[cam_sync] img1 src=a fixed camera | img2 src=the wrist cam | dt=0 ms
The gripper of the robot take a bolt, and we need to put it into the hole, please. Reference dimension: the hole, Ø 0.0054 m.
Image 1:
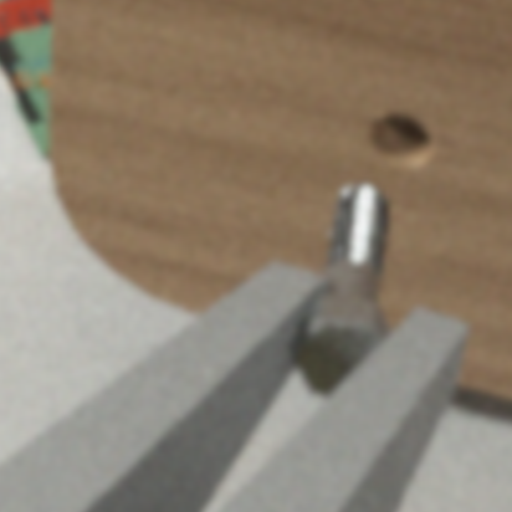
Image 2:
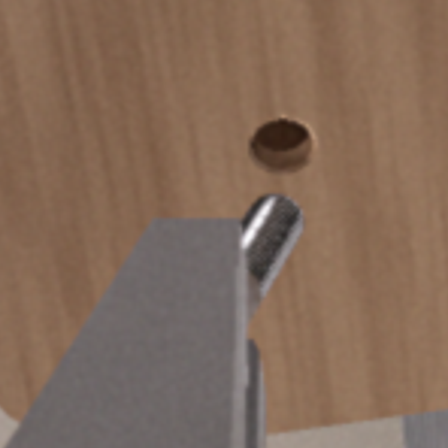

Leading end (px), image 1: (362, 208)
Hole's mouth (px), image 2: (282, 146)
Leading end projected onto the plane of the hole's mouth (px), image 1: (398, 133)

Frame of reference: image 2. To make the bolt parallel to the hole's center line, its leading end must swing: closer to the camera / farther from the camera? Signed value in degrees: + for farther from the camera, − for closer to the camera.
-11.8

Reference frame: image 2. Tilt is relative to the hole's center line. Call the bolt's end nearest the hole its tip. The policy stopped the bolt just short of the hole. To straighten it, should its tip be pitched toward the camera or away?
Its tip should be pitched toward the camera.
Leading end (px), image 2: (276, 218)

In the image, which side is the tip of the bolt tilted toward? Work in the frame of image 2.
Right

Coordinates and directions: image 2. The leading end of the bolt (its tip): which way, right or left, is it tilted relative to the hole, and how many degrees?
Right, 15.3°
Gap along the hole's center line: 11 mm
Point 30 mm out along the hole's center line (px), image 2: (292, 365)
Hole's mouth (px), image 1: (400, 140)

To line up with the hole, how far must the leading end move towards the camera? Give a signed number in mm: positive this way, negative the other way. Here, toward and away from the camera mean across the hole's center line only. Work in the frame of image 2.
0
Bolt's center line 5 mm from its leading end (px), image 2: (261, 243)
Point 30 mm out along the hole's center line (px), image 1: (296, 357)
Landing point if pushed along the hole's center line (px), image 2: (274, 149)

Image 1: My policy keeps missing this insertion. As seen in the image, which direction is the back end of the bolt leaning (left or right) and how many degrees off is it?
Right, 8.2 degrees

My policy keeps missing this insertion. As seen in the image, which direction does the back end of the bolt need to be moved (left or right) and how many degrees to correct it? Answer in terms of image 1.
Left, 8.2 degrees
